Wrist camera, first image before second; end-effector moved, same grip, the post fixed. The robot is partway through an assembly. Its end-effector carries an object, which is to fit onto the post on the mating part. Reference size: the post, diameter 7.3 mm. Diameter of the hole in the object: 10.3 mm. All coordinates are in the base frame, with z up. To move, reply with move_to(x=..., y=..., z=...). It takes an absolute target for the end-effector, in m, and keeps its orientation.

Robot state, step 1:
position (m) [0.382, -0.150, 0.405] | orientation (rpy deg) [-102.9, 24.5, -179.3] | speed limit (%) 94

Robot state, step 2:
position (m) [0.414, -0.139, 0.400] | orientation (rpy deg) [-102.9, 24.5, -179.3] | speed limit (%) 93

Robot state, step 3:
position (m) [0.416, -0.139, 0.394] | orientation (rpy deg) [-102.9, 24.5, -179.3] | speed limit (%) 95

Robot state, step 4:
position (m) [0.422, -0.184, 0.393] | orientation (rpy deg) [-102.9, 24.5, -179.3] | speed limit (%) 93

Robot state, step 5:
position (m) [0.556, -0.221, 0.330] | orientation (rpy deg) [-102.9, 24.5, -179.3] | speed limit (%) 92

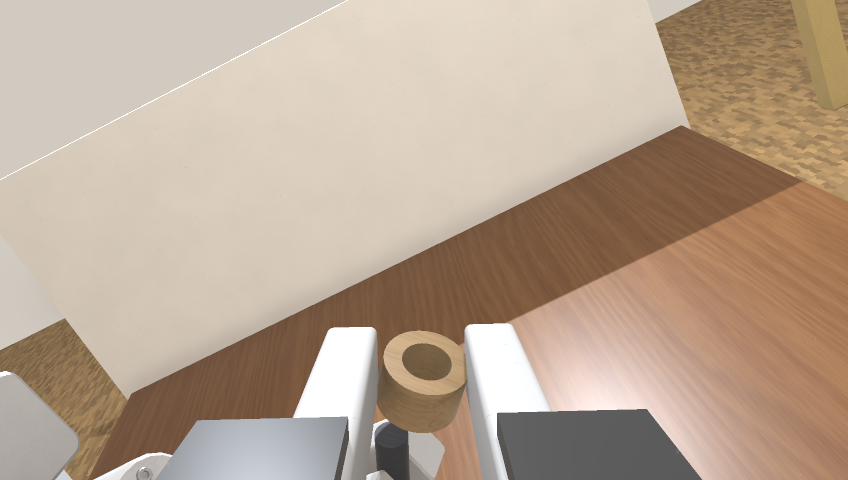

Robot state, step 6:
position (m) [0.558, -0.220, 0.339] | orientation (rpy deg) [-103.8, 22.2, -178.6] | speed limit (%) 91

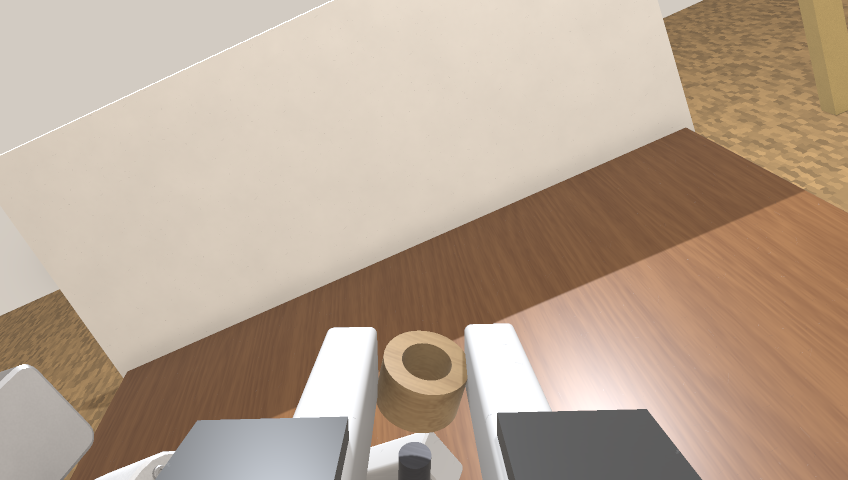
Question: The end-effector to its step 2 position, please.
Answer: move_to(x=0.414, y=-0.139, z=0.400)
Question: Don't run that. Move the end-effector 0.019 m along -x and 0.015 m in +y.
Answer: move_to(x=0.539, y=-0.205, z=0.339)
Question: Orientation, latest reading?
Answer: [-103.8, 22.2, -178.6]
